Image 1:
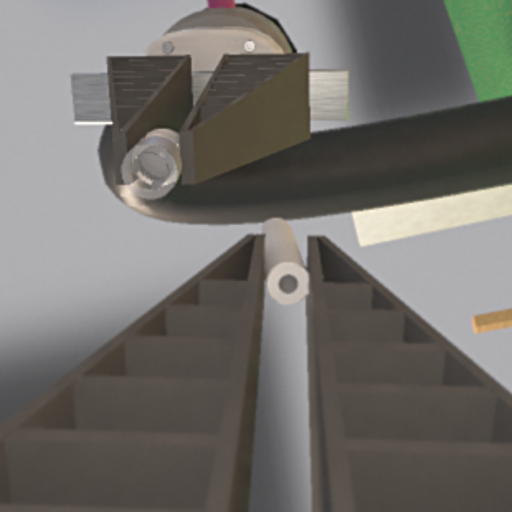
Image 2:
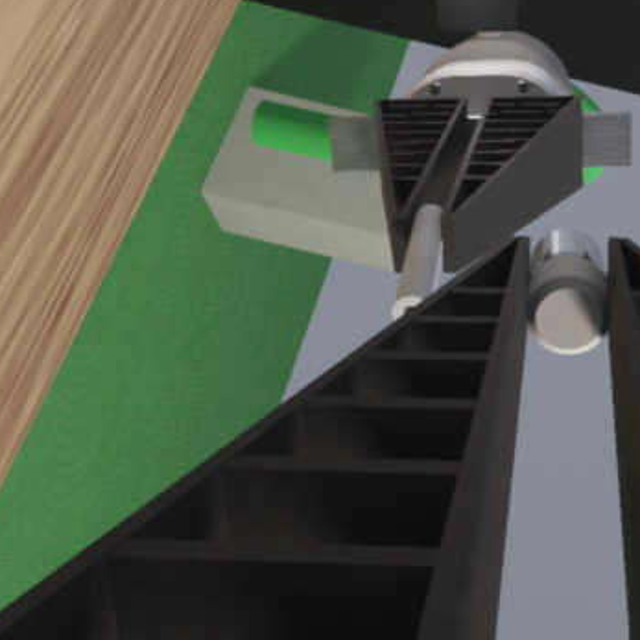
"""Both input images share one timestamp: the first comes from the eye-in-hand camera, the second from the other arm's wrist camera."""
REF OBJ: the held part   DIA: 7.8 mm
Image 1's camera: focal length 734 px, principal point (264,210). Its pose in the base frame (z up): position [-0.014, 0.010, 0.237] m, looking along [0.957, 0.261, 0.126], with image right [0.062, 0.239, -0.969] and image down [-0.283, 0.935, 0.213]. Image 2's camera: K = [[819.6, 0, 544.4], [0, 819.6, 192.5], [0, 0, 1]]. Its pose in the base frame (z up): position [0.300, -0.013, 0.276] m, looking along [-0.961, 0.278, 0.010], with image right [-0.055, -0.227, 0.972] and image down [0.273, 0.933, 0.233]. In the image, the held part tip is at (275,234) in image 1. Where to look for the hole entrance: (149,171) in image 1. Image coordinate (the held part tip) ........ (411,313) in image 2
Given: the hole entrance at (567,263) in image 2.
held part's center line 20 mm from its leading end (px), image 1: (280,252)
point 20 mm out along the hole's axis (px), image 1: (133,192)
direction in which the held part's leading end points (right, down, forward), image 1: [-0.03, -0.16, 0.99]
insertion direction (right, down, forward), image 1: [0.02, -0.27, 0.96]
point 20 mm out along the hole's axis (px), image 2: (566,228)
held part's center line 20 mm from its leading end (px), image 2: (421,266)
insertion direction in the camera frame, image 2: [-0.01, 0.28, -0.96]
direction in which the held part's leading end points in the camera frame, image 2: [0.04, 0.39, -0.92]
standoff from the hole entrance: 7.5 mm
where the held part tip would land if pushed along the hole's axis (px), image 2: (405,330)
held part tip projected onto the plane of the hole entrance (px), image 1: (276,224)
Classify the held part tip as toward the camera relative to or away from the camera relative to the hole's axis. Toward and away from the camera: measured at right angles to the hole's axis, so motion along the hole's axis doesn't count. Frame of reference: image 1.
away
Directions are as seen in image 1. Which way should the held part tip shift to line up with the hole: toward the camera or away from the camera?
toward
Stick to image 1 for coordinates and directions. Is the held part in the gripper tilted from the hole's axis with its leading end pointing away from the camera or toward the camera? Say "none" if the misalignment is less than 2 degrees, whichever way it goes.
away
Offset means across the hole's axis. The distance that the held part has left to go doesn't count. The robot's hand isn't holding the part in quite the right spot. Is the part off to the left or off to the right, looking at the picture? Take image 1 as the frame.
It's off to the right.
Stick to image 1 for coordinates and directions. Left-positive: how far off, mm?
-33.6 mm
